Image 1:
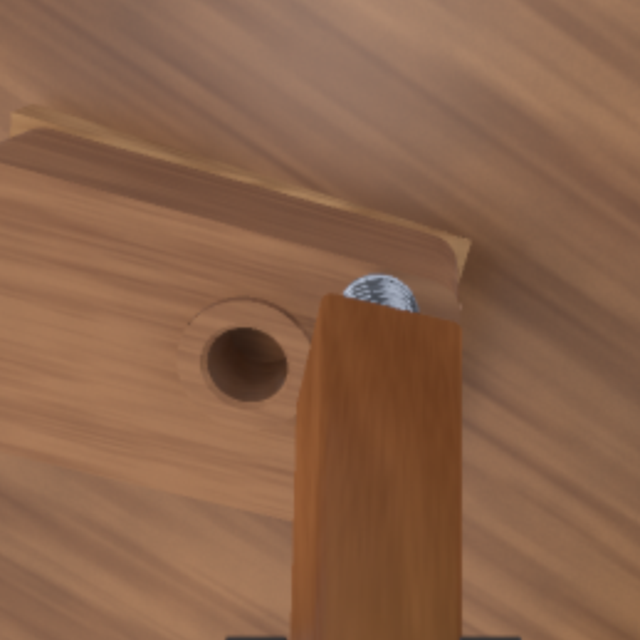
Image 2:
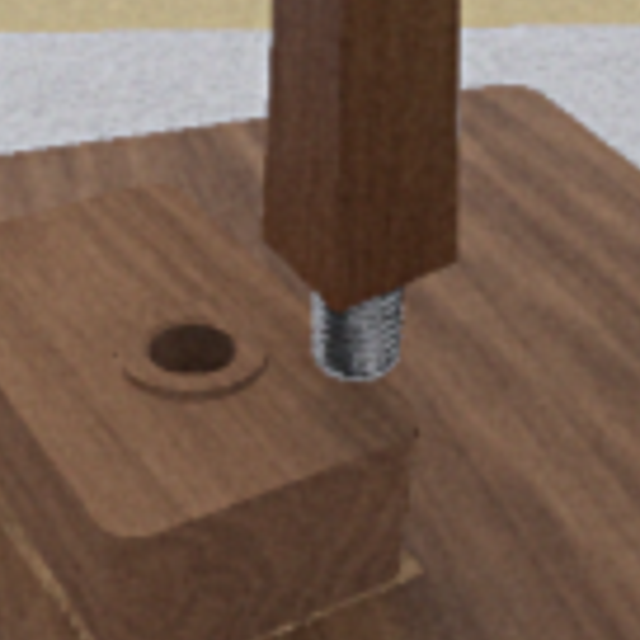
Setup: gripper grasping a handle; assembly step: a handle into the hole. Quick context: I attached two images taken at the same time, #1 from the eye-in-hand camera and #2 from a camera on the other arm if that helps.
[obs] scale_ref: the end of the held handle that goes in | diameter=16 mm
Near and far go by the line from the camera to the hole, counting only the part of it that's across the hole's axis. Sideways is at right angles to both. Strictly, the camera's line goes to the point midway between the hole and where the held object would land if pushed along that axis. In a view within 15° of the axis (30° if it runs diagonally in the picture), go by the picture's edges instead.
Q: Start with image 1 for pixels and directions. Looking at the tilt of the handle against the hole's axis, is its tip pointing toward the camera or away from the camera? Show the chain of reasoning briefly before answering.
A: Tip at (378, 309)
50 mm back along its center line: (376, 453)
If it were straight, that would be at (359, 418)
The difference has a component of 29.6 px away from the camera
At about 5.97 px/mm, that's 29.6 / 5.97 = 5.0 mm
Its back end leans asin(5.0 / 50) = 6° that way, so its tip points toward the camera
Final answer: Toward

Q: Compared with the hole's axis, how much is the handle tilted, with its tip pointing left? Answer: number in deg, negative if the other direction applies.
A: 5

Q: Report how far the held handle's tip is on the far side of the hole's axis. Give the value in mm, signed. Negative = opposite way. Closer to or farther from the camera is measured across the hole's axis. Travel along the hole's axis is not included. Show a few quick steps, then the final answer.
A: Image 1: tip at (378, 309), hole at (246, 367)
Image 2: tip at (356, 354), hole at (192, 344)
Let g be the gap along the axis, d the offset away from image 1's camera, and s the offset to the right in image 1
s ≈ 21.2 mm
In image 1 it looks -21.3 mm out along the axis: 0.42 g + 0.9 d - 0.11 s = -21.3
In image 2 it looks -2.4 mm out along the axis: 0.82 g - 0.22 d - 0.53 s = -2.4
Solving: g = 4.6 mm, d = -23.2 mm
Final answer: -23.2

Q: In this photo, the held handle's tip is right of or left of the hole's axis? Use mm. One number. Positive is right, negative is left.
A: 21.2
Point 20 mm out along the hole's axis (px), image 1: (227, 407)
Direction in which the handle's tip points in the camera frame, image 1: [-0.05, -0.55, 0.83]
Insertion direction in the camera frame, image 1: [0.00, -0.44, 0.90]
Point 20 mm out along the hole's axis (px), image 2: (189, 251)
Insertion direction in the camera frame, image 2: [0.00, 0.73, 0.69]
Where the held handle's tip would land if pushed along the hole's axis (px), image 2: (354, 375)
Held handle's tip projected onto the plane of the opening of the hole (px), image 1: (379, 301)

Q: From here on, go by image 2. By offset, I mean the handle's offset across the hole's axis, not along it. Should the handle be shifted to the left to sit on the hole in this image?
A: Yes

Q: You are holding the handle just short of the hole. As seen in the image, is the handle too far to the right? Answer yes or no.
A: Yes
